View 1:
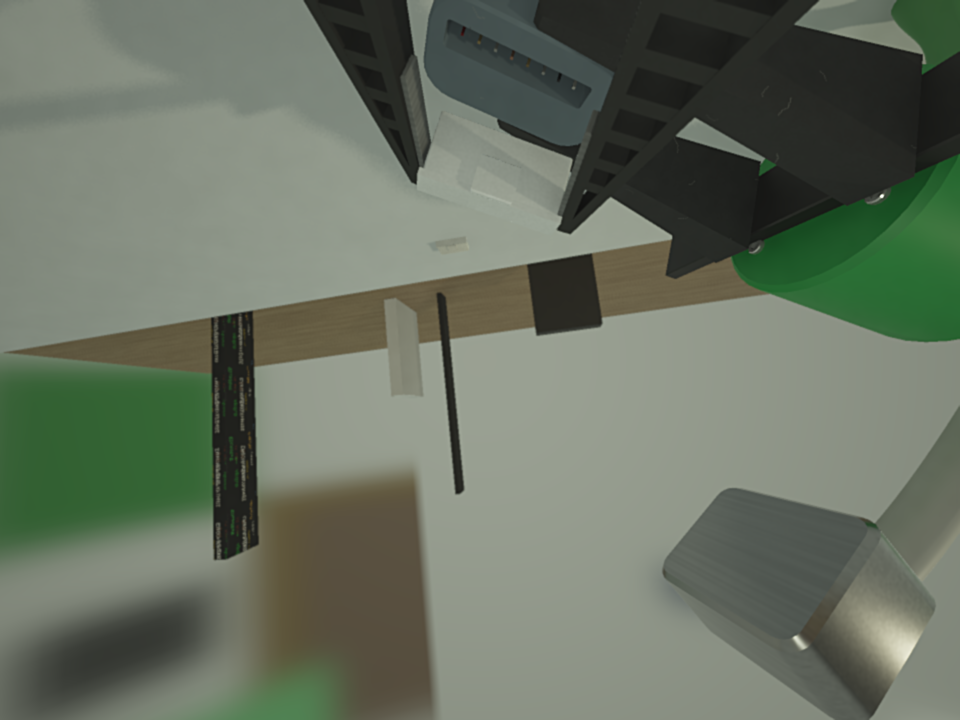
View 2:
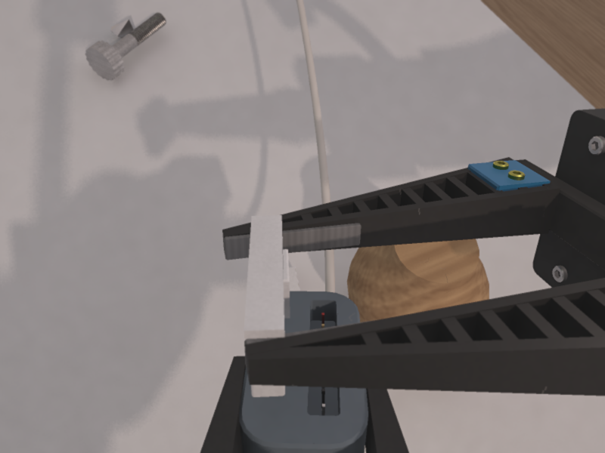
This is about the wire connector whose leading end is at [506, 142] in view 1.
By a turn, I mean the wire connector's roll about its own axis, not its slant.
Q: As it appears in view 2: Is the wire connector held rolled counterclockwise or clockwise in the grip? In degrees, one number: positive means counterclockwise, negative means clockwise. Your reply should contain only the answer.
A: -11
